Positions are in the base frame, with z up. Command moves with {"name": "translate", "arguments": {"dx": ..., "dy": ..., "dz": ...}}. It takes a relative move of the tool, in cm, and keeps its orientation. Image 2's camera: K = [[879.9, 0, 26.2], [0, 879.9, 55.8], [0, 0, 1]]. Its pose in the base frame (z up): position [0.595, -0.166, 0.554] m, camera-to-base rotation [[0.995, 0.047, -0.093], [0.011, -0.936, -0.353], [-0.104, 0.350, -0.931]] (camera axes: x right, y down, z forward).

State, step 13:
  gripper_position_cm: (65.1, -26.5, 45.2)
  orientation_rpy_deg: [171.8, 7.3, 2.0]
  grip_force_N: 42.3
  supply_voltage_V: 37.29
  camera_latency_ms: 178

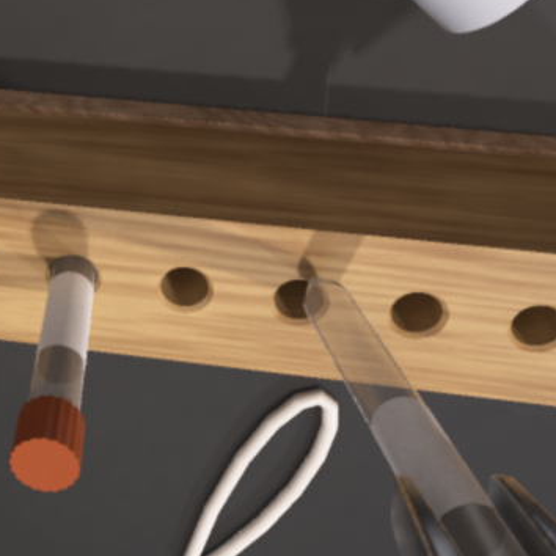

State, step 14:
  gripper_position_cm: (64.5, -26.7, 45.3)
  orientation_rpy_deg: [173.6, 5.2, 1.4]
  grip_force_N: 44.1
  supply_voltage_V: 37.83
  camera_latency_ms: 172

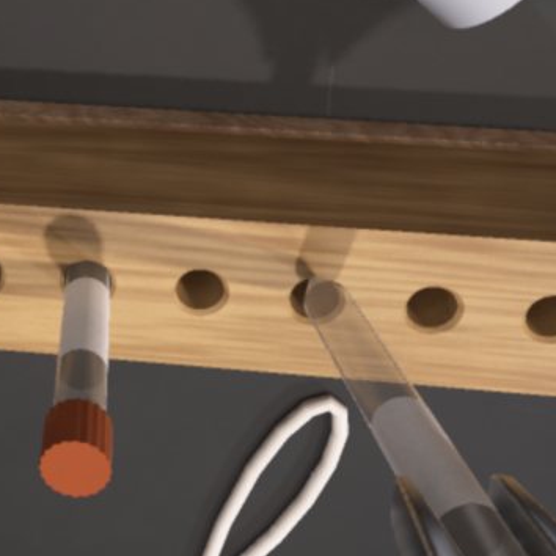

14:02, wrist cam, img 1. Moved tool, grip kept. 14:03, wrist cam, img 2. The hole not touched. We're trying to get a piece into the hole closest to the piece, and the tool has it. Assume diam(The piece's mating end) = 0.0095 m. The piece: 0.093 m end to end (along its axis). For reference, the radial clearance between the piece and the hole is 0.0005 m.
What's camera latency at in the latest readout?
172 ms
